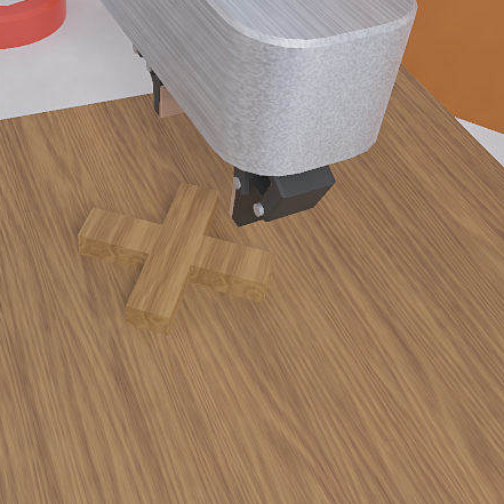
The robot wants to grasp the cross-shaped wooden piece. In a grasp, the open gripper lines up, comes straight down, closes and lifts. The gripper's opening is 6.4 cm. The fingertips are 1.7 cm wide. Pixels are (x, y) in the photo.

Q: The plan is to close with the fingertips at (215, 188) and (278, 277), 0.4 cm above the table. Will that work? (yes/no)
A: no
